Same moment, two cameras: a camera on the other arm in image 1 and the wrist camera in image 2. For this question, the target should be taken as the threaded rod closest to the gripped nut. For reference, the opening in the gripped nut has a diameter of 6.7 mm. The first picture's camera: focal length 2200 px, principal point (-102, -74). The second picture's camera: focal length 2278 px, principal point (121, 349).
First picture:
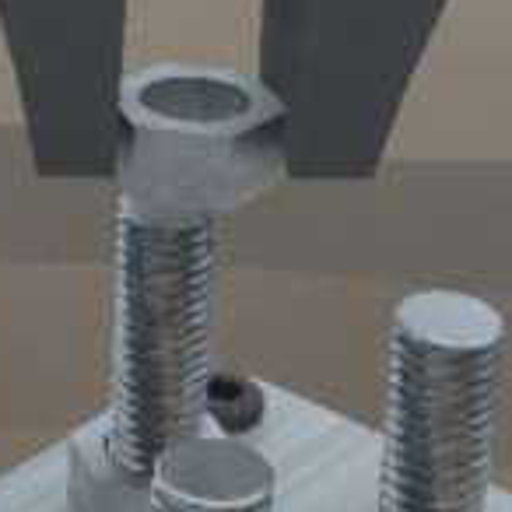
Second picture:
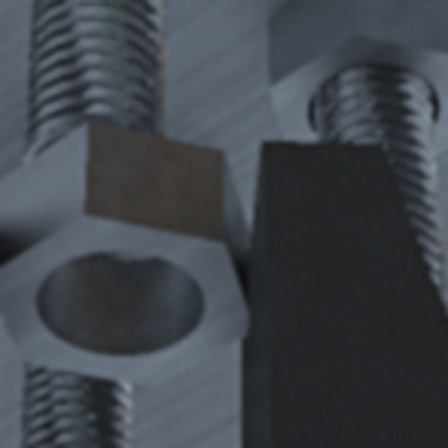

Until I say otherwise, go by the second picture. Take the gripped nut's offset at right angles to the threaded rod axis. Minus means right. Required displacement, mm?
1.3 mm
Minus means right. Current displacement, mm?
-1.3 mm
